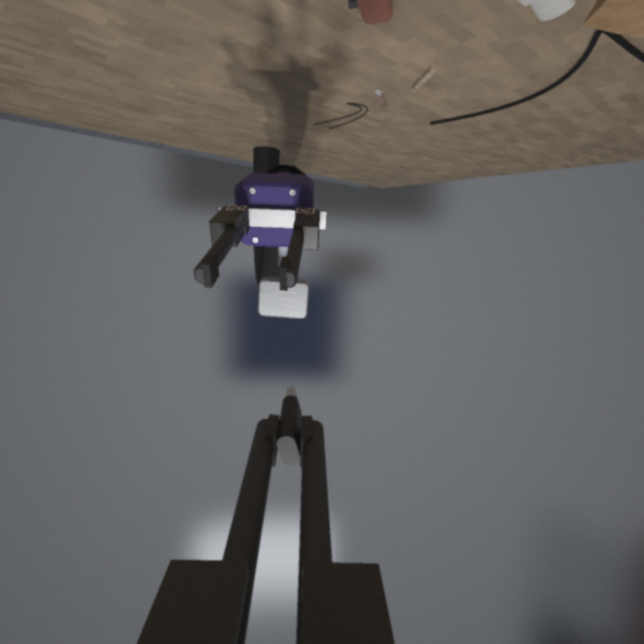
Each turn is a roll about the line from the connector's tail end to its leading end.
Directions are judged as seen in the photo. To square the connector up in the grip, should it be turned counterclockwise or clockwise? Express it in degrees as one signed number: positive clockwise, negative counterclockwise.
16
